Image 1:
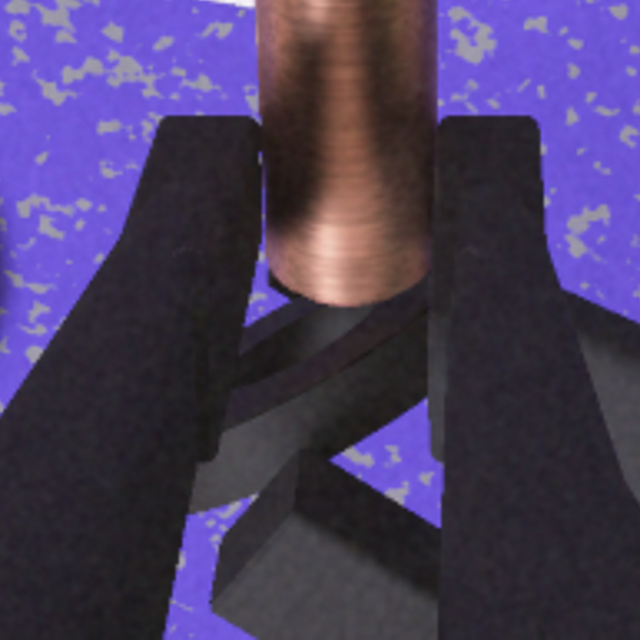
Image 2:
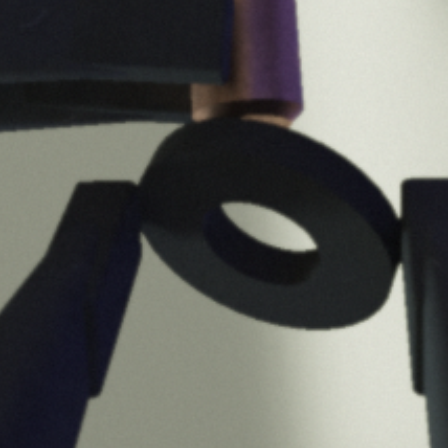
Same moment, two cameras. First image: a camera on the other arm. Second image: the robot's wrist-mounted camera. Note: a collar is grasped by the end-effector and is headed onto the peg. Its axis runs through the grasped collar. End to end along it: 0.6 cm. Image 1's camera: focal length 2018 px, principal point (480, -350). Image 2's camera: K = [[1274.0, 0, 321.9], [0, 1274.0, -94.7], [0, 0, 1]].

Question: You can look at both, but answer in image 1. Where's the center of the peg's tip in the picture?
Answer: (353, 263)

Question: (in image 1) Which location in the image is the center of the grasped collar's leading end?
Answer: (297, 340)

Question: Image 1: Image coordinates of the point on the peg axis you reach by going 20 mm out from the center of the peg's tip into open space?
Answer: (357, 430)

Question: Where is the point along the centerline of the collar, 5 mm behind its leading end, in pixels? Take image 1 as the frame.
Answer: (319, 386)

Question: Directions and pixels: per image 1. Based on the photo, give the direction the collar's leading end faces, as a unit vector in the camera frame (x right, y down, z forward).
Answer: [-0.45, -0.89, 0.05]

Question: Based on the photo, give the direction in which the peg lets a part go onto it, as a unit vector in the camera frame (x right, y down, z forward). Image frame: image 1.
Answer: [0.00, -0.93, -0.36]

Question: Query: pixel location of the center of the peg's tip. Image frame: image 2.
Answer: (249, 126)

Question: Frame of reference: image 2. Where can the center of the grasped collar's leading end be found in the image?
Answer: (275, 210)

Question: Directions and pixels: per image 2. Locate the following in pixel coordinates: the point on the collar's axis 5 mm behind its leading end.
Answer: (264, 237)

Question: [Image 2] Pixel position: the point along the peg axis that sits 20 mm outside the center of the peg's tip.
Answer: (257, 267)

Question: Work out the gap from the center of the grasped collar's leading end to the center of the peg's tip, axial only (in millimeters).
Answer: 11.3 mm

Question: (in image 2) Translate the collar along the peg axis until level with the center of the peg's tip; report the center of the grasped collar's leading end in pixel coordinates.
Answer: (270, 134)

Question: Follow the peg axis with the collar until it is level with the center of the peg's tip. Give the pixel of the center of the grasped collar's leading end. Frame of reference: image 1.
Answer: (293, 245)

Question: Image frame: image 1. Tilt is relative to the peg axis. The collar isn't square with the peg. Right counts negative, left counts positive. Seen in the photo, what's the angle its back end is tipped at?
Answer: -24.2°

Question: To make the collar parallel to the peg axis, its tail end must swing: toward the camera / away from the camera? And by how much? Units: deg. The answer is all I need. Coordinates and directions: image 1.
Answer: away, 26.3 degrees

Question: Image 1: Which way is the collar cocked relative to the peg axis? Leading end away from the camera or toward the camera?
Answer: away

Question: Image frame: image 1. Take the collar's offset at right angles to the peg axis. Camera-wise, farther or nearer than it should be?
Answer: Farther

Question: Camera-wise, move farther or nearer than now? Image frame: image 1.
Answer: Nearer

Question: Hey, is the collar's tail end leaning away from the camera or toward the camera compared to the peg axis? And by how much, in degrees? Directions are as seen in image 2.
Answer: toward, 27.5 degrees

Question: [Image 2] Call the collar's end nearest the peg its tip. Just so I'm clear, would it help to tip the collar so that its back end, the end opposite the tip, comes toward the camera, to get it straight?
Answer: No
